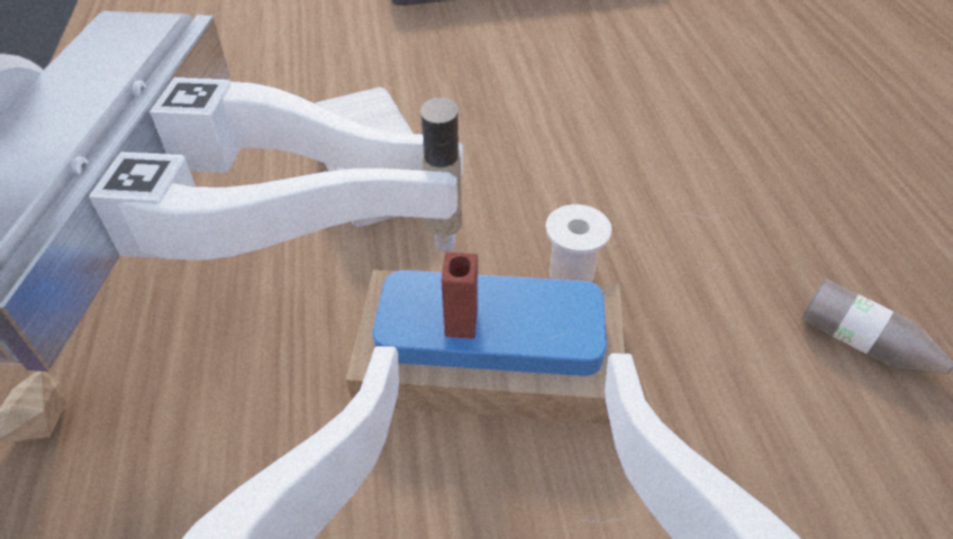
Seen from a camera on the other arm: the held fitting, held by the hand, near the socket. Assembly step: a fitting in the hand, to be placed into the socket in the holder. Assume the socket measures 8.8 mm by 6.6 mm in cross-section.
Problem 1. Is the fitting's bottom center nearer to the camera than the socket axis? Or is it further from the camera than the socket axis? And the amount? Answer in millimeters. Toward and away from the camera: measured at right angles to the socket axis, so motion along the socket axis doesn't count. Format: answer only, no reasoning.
Nearer, 3.8 mm
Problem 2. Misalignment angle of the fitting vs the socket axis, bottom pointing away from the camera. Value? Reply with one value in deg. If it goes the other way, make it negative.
-1.5
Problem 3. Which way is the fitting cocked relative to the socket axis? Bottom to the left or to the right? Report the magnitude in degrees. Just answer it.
Left, 0.3°
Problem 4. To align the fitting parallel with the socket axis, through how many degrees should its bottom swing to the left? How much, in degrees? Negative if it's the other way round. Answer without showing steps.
-0.3
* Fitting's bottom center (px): [445, 243]
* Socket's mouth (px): [459, 266]
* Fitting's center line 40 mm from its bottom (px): [440, 127]
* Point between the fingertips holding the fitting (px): [459, 177]
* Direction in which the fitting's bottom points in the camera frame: [0.01, 0.69, 0.72]
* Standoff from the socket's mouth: 14.1 mm
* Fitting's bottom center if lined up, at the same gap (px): [458, 234]
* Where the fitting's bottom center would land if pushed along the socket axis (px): [447, 276]
